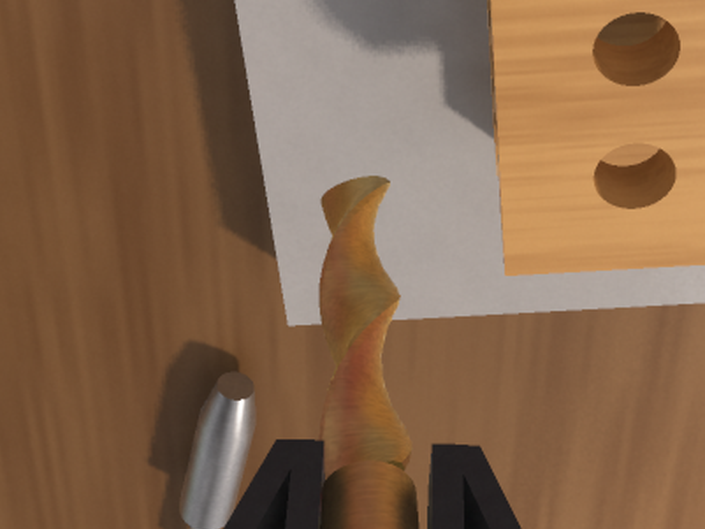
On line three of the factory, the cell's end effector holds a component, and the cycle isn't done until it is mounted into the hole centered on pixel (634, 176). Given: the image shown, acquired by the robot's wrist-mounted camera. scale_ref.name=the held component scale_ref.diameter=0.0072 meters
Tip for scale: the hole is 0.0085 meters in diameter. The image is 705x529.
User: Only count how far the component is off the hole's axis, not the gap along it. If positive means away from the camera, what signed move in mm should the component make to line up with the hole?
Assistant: +6.0 mm
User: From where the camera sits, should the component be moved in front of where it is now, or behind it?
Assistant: behind
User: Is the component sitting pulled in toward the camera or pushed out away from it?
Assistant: Pulled in toward the camera, 6.0 mm.
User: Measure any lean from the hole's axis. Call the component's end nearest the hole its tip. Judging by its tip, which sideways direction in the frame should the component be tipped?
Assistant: Right
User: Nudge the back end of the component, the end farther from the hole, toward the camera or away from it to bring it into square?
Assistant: Away from it
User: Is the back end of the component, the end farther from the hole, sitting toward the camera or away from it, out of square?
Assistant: Toward the camera
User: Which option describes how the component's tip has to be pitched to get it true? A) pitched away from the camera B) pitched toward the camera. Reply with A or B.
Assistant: B
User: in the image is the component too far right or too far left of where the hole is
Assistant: too far left
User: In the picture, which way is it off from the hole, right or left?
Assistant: left
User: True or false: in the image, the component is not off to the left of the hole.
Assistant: False
